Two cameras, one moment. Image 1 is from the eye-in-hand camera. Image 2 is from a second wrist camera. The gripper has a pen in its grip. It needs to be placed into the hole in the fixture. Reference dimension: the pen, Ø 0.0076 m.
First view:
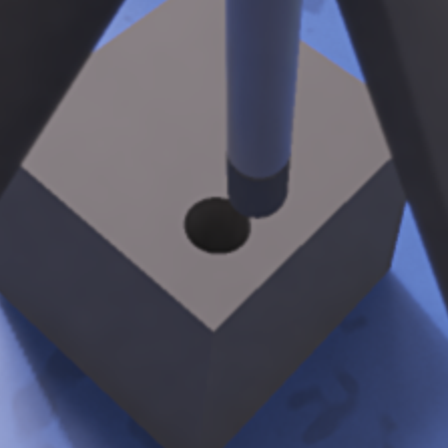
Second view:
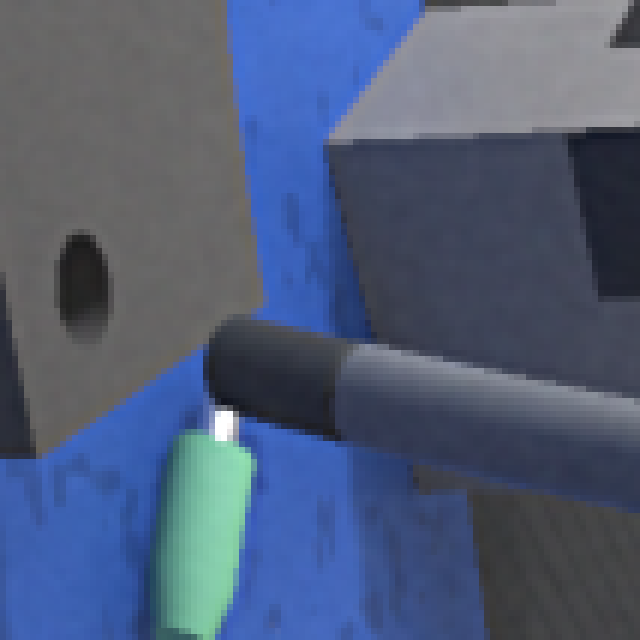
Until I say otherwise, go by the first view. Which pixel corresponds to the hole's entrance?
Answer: (217, 225)

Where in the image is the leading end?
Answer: (257, 191)

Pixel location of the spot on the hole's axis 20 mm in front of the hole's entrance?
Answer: (229, 123)

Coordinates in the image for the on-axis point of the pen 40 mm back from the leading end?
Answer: (262, 39)

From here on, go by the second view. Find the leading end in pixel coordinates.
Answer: (225, 361)

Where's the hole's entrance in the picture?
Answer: (84, 290)

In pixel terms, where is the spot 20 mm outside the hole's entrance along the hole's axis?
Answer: (302, 286)

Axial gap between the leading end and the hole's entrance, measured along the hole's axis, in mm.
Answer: 12.2 mm

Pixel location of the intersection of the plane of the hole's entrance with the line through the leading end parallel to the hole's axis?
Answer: (95, 361)

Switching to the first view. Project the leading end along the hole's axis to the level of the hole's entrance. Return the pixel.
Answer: (248, 252)

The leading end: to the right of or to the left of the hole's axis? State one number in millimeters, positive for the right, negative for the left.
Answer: 4.5

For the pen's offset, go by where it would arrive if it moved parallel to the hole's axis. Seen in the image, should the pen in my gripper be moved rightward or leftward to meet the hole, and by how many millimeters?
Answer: Leftward, 4.5 mm

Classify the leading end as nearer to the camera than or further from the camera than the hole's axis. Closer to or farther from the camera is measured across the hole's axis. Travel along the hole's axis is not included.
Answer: Nearer

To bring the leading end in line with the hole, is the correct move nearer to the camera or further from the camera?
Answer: Further

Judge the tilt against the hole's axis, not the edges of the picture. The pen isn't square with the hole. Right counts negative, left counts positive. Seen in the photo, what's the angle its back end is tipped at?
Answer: 2.6°

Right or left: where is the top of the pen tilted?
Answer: left

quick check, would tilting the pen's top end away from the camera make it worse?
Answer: no

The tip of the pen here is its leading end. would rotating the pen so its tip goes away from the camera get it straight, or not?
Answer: no

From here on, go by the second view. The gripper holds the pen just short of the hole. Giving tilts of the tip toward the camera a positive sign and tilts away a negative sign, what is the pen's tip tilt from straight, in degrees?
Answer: -13.0°

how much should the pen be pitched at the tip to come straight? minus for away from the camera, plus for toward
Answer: +13.0°
